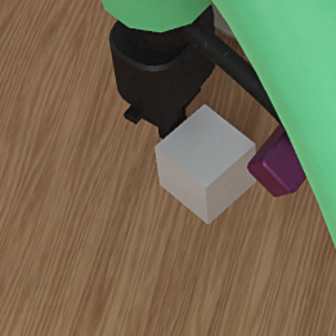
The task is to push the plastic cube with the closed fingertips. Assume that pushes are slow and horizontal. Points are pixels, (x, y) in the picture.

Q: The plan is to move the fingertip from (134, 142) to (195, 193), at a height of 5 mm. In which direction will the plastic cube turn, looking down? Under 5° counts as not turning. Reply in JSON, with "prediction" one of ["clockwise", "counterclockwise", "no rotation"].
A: {"prediction": "counterclockwise"}
